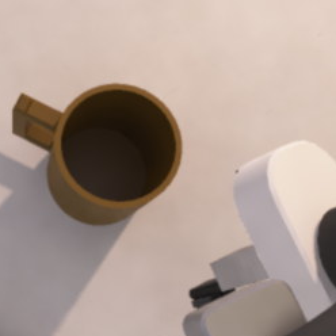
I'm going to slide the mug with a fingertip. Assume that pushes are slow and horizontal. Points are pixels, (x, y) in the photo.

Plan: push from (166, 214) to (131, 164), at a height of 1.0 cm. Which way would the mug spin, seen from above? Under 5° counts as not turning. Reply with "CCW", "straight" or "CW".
CCW
